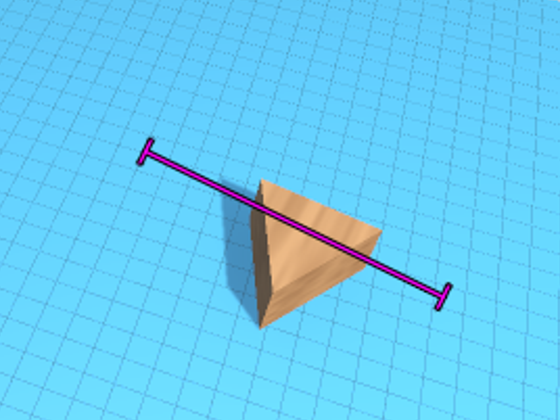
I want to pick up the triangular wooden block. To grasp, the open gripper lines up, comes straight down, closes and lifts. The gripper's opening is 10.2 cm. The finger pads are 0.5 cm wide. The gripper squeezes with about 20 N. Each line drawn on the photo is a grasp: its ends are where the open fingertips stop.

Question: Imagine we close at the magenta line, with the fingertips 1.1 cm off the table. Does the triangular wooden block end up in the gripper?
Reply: Yes
